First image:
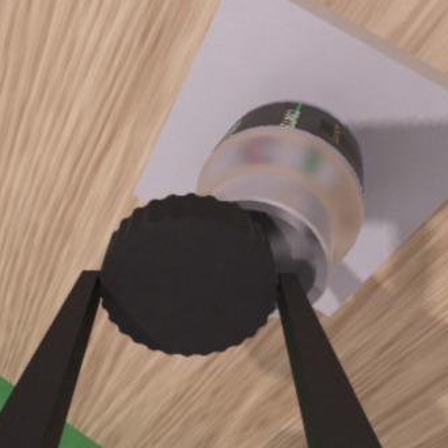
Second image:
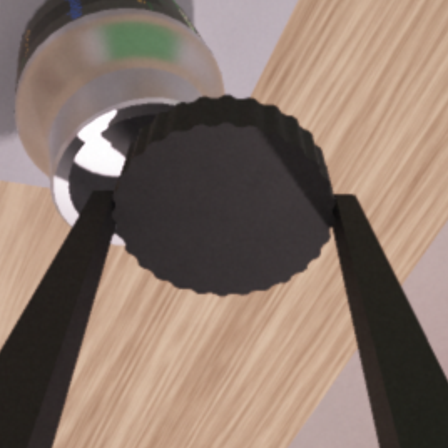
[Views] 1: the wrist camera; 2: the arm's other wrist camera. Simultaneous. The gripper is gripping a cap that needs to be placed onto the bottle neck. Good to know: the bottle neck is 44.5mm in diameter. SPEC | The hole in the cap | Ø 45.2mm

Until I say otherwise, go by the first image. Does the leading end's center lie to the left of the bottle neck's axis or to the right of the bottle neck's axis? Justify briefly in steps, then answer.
Leading end at (189, 265), bottle neck at (254, 262)
Gap along the axis ≈ 8.2 mm
Pushed straight on, it lands at (198, 250)
Its miss has a component of 56.1 px left
Scale that way ≈ 3.25 px/mm
Offset = 56.1 / 3.25 = 17.3 mm
=> left

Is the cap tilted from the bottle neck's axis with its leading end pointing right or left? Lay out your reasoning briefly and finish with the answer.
Leading end at (189, 265)
10 mm back along its center line: (188, 288)
If it were straight, that would be at (177, 286)
The difference has a component of 11.0 px right
At about 3.57 px/mm, that's 11.0 / 3.57 = 3.1 mm
Its tail end leans asin(3.1 / 10) = 18° that way, so its leading end points left
=> left
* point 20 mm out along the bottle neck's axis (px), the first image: (238, 306)
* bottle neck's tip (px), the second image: (145, 178)
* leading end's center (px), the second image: (225, 184)
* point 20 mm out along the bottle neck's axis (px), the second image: (161, 234)
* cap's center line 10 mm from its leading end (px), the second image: (224, 212)
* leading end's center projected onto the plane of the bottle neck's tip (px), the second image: (215, 164)

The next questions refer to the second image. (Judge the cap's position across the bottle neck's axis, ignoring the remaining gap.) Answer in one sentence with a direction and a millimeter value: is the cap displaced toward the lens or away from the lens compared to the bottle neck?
It is displaced 4.5 mm away from the lens.
